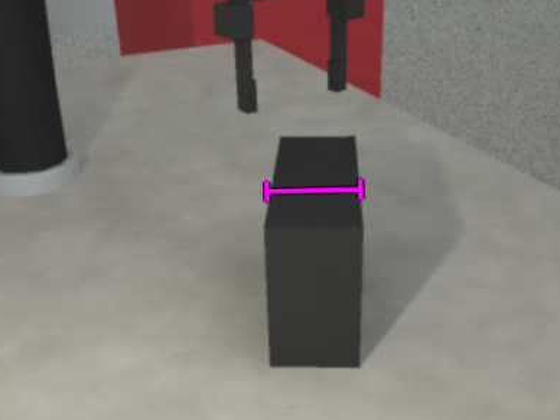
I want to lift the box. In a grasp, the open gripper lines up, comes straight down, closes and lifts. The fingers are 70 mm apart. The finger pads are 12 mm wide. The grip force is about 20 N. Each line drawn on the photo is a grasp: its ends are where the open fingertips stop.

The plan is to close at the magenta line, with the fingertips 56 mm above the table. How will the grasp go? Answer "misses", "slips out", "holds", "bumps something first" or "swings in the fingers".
holds
